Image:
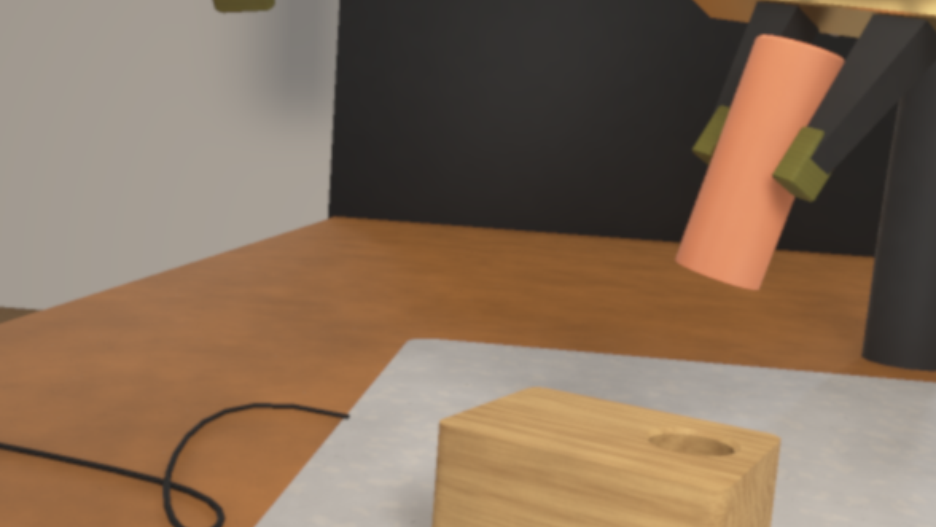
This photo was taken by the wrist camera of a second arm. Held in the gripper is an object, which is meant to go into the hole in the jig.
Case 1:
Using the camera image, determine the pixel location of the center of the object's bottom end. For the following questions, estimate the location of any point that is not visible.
(716, 274)
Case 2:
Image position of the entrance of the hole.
(691, 441)
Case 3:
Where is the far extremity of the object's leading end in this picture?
(717, 269)
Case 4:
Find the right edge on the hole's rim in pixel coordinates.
(735, 447)
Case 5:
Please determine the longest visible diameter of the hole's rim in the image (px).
87 px
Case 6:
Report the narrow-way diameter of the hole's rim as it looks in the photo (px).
23 px
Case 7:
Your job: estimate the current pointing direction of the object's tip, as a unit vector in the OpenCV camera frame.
[-0.30, 0.93, 0.20]
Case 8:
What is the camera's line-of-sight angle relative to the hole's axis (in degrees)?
74.7°
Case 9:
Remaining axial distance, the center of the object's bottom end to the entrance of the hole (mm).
45.8 mm
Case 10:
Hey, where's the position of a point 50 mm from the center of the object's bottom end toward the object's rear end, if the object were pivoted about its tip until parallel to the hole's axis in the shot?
(737, 80)
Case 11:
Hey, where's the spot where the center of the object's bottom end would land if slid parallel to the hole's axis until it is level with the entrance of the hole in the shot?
(698, 443)
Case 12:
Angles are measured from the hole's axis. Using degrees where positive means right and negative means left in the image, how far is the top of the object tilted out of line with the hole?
14.1°
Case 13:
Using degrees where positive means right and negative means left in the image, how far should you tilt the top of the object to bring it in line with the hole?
-14.1°
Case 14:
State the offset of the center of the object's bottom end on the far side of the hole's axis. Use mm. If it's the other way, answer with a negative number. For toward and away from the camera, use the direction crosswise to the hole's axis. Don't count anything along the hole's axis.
-1.4
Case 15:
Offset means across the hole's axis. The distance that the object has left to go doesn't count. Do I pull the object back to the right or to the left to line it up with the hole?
left
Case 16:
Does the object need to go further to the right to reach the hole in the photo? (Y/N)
N
